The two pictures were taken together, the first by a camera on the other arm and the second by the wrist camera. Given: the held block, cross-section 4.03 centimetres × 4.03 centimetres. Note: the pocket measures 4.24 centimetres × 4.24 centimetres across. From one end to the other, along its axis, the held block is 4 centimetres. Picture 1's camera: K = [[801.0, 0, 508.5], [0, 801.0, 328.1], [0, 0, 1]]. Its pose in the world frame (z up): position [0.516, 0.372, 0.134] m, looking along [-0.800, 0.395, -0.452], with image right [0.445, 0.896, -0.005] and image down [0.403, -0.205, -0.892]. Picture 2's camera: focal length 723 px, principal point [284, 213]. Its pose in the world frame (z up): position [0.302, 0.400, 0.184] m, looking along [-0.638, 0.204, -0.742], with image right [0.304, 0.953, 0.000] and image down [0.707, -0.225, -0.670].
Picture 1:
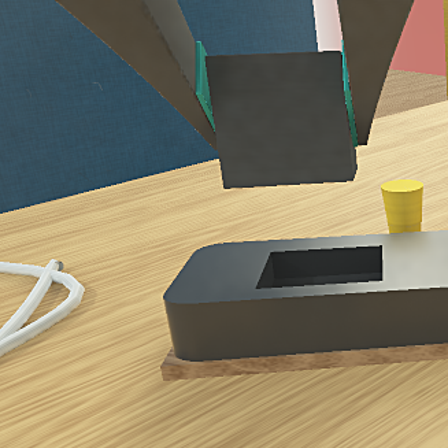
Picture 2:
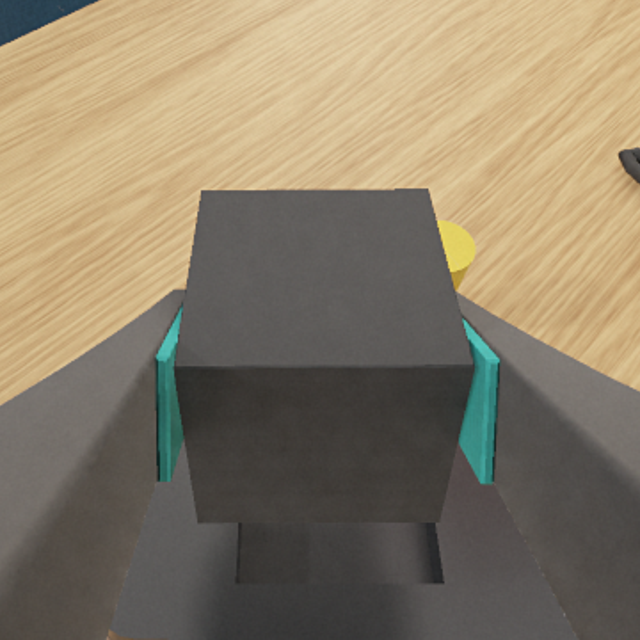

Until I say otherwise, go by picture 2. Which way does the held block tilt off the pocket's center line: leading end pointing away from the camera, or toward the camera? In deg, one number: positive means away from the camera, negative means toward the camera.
-6
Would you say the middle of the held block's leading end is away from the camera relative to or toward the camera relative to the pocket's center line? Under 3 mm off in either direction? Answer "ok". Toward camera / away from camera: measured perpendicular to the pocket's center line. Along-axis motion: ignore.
Toward
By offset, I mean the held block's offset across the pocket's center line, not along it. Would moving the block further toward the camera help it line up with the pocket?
No
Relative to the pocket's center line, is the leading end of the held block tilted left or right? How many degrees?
Right, 1°
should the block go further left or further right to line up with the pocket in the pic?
further right
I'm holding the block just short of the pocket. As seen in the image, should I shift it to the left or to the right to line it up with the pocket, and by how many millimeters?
To the right, 5.2 mm
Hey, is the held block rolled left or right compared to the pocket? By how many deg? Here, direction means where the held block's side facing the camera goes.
0°
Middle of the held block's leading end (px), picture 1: [296, 178]
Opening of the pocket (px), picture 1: [323, 265]
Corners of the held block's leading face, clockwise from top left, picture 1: [223, 189], [245, 175], [357, 169], [353, 181]
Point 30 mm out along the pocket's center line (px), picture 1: [314, 183]
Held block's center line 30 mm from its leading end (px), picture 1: [285, 86]
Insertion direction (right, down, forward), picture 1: [0.02, 0.92, 0.39]
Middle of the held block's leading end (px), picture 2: [314, 421]
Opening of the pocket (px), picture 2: [335, 483]
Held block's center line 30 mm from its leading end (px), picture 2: [317, 309]
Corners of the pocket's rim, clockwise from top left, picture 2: [244, 400], [417, 400], [444, 584], [235, 583]
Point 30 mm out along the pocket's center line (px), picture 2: [342, 412]
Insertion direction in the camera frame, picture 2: [0.00, 0.72, 0.69]
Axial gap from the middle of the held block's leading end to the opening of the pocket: 32.8 mm
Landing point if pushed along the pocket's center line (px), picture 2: [310, 499]
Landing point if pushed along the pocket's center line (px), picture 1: [306, 269]
